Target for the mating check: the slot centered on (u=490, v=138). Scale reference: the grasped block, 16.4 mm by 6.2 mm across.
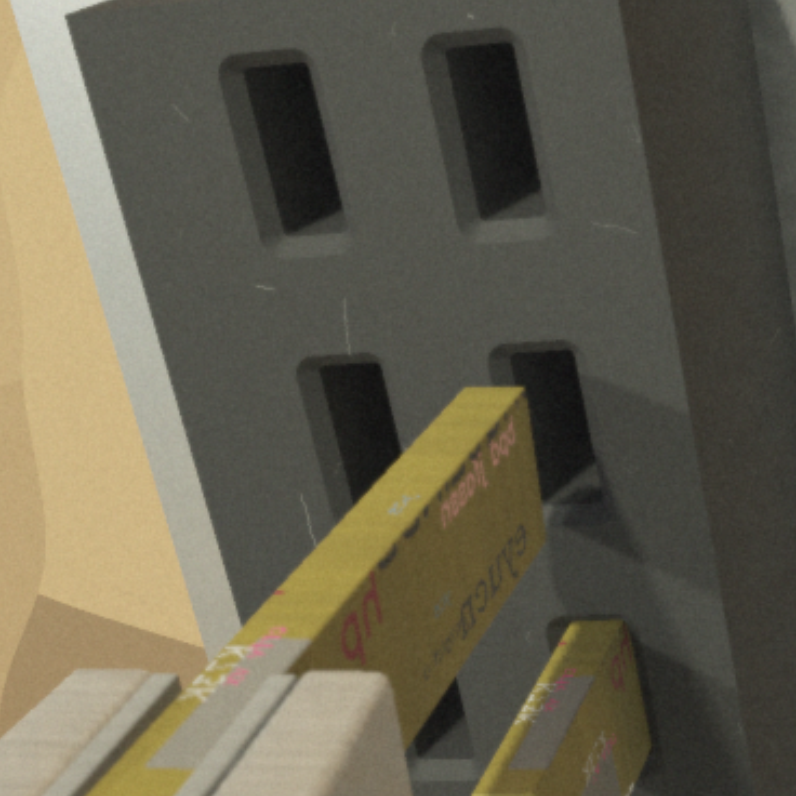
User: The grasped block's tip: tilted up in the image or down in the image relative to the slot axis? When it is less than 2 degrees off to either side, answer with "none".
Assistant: none

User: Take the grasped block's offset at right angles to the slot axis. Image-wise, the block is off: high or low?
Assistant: Low

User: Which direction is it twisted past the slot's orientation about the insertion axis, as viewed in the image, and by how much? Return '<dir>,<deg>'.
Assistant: clockwise,3

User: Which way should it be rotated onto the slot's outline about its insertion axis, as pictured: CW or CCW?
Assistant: CCW

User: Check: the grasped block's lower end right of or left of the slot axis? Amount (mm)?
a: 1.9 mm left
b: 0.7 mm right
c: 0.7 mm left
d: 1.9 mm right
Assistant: d

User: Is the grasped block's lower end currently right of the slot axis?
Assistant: yes
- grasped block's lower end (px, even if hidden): (508, 462)
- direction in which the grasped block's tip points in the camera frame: [0.15, -0.37, 0.92]
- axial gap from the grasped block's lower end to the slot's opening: 7.2 mm
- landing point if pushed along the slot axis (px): (531, 431)
